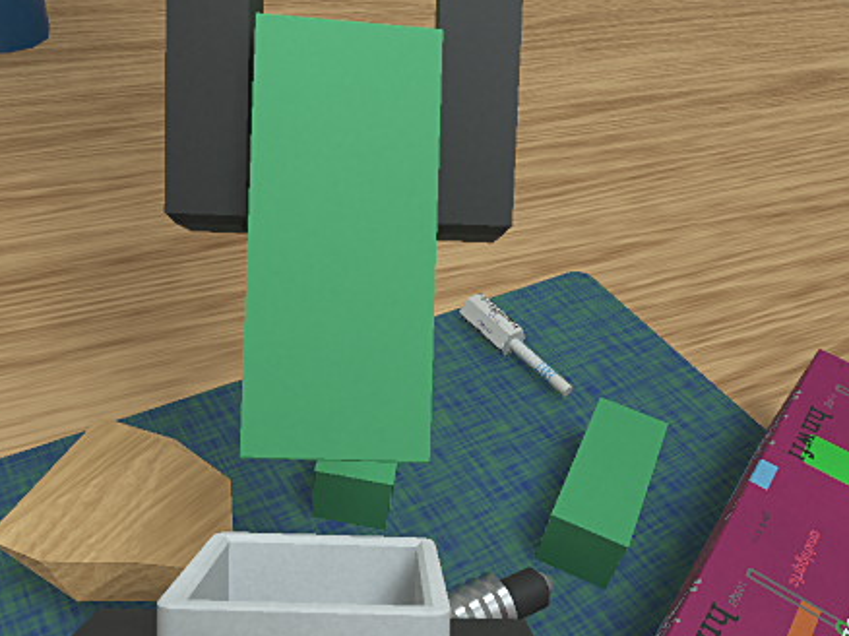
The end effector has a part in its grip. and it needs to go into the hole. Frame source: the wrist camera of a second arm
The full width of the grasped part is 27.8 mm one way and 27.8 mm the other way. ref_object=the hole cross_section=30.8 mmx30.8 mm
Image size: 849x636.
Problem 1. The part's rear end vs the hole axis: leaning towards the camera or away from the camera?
away

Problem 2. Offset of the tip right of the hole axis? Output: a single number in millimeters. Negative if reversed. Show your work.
Tip at [333, 457], hole at [315, 565]
Gap along the axis ≈ 13.5 mm
Pushed straight in, it lands at [330, 538]
Its miss has a component of 14.7 px right
Scale that way ≈ 6.45 px/mm
Offset = 14.7 / 6.45 = 2.3 mm
Final answer: 2.3

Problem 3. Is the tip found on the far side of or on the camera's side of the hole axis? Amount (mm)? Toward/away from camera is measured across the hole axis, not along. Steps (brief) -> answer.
Tip at [333, 457], hole at [315, 565]
Gap along the axis ≈ 13.5 mm
Pushed straight in, it lands at [330, 538]
Its miss has a component of 27.4 px away from the camera
Scale that way ≈ 1.75 px/mm
Offset = 27.4 / 1.75 = 15.7 mm
Final answer: far side, 15.7 mm

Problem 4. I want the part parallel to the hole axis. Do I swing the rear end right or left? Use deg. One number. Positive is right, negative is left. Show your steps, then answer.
Tip at [333, 457]
50 mm back along its center line: [343, 154]
If it were straight, that would be at [341, 143]
The difference has a component of 2.3 px right
At about 6.22 px/mm, that's 2.3 / 6.22 = 0.4 mm
Its rear end leans asin(0.4 / 50) = 0° that way
Final answer: 0

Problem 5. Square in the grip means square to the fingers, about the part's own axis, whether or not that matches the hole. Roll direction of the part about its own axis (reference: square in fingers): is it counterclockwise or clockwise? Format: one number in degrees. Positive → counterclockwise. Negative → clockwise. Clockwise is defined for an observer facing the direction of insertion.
5

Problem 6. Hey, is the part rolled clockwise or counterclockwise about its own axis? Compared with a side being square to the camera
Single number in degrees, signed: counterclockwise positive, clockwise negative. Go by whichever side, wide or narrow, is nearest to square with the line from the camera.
2

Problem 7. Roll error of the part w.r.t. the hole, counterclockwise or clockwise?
counterclockwise

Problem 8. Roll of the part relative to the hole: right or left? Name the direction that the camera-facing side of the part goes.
right

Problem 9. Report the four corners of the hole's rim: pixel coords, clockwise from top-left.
[229, 536], [416, 541], [426, 604], [183, 597]

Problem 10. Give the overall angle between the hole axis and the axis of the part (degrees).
7 degrees
